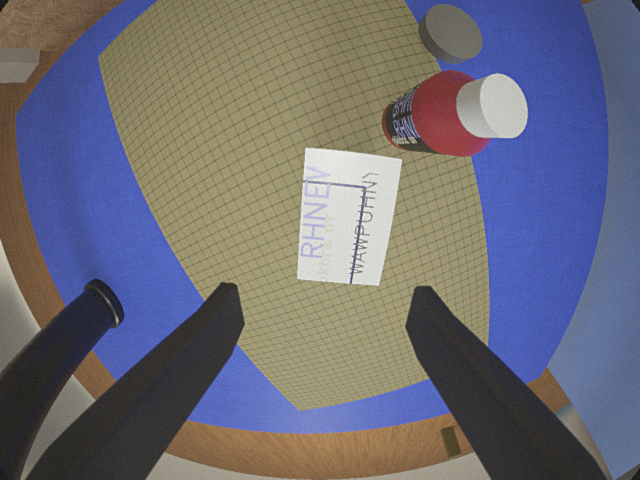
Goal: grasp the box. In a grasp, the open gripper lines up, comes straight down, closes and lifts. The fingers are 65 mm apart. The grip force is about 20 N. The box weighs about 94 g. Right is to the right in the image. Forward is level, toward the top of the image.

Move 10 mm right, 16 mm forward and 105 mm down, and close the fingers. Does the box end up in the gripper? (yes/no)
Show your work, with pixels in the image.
Open fingertips: (296, 202) and (383, 204)
Their height above the table: 46 mm
Way in: clear.
The fingers overlap it by 47 mm from their tips.
Width at the pads: 52 mm
Once gripped, the pads press on it about 5° from head-on.
Weight: about 94 g
Center of mass: (342, 203), 1 mm horizontally from the middle of where it's gripped
The pads can hold that.
Answer: yes
